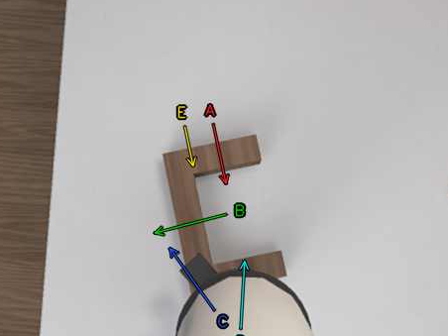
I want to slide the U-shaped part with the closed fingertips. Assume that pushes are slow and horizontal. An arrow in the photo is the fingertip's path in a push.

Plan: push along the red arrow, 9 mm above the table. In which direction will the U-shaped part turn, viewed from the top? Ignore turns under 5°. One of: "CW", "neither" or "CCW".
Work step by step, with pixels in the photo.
The push goes from (213, 124) to (225, 183).
In the photo, it goes mostly down.
The center of mass is at (213, 217).
The push's line passes right of the center of mass.
Pushing down, right of the center of mass, turns it clockwise.
Answer: CW
